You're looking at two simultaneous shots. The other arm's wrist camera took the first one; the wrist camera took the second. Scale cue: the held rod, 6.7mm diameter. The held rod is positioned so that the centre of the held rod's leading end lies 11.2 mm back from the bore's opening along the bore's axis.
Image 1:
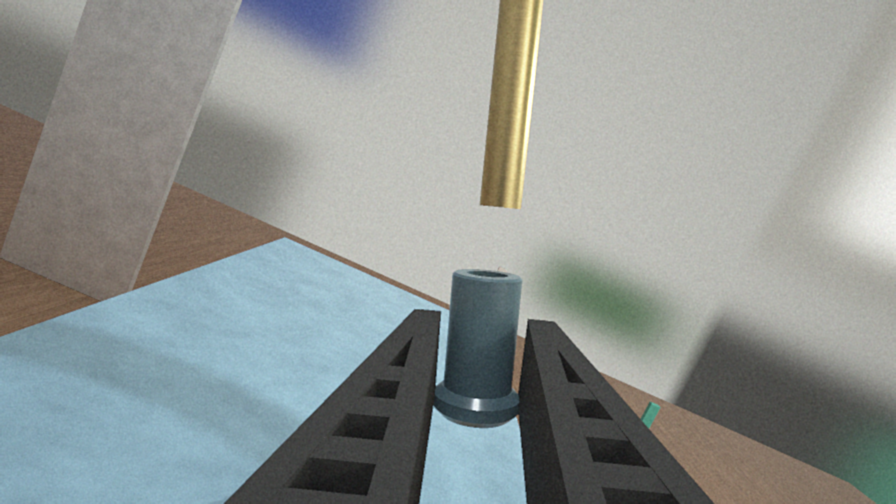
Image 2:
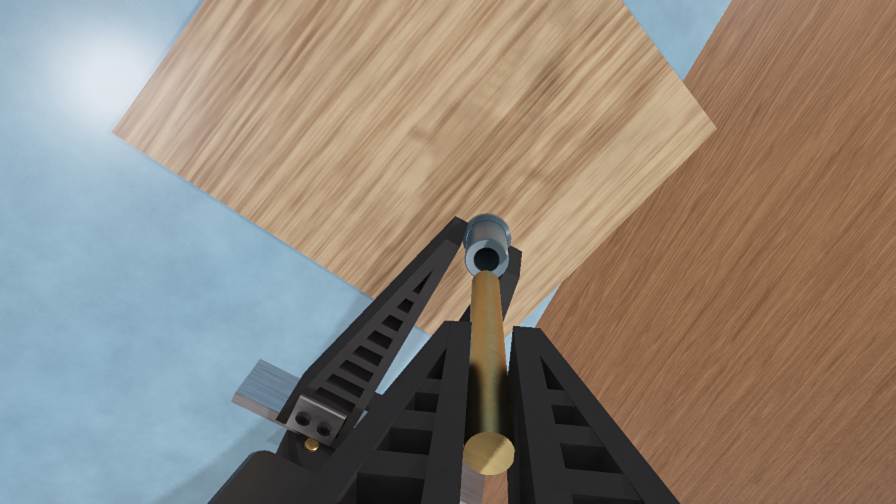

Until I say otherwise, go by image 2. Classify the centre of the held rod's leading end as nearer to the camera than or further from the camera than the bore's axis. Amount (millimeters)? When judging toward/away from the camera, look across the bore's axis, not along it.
2.4 mm further
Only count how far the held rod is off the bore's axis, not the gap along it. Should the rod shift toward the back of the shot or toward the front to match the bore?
Toward the front
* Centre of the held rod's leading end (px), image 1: (500, 207)
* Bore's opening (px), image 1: (487, 274)
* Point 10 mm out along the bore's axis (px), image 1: (493, 213)
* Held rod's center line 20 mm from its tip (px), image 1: (513, 79)
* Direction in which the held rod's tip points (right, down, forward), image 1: [-0.09, 0.99, 0.10]
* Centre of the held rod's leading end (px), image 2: (485, 283)
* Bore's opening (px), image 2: (486, 259)
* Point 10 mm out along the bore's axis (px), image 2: (486, 272)
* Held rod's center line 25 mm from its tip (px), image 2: (486, 327)
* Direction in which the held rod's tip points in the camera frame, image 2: [0.06, -0.30, 0.95]
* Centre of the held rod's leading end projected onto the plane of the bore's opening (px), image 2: (485, 268)
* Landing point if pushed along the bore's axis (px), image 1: (493, 276)
